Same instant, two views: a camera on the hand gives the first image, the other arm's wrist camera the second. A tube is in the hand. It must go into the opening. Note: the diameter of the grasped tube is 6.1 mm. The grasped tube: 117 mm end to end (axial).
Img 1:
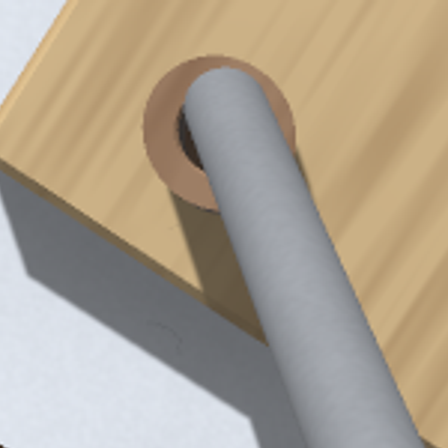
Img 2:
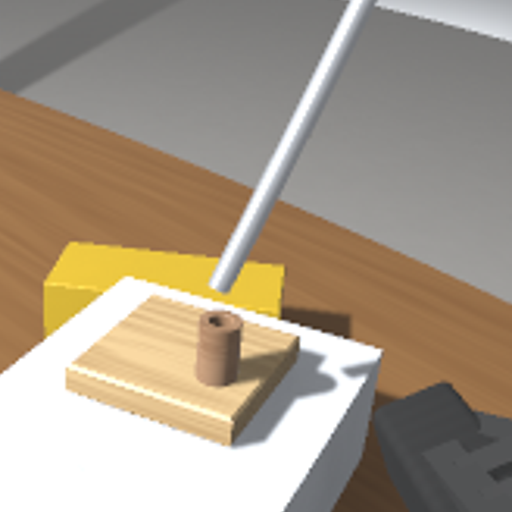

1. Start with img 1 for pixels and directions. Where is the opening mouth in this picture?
(219, 133)
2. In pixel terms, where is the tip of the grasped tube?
(226, 108)
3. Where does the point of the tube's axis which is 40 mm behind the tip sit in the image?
(329, 361)
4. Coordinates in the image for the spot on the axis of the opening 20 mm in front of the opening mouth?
(211, 116)
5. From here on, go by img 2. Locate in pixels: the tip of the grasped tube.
(218, 288)
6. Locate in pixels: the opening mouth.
(221, 320)
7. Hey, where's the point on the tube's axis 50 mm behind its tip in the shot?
(306, 116)
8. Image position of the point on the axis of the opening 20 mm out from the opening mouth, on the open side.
(226, 251)
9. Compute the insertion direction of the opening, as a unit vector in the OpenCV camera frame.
[-0.01, 0.85, 0.53]
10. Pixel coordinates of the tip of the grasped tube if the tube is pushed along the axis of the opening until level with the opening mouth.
(215, 319)
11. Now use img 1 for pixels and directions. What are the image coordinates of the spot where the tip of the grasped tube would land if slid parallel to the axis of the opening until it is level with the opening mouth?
(229, 116)
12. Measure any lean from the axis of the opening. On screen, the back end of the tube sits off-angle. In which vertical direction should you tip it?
Up
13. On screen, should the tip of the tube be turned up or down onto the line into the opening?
down
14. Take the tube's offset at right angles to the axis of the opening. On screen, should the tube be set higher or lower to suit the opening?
lower
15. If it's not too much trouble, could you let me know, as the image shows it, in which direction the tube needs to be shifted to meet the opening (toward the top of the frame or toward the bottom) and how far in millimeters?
Toward the bottom of the frame, 1.3 mm
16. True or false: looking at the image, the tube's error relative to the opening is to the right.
True
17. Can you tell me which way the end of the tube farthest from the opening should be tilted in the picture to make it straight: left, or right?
Left
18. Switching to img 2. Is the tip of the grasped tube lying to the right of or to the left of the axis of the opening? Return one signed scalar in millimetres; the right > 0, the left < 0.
-1.4
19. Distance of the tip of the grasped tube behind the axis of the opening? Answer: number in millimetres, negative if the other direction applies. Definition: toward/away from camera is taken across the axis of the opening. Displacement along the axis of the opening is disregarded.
0.5
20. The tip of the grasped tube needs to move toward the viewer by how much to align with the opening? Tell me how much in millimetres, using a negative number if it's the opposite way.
0.5
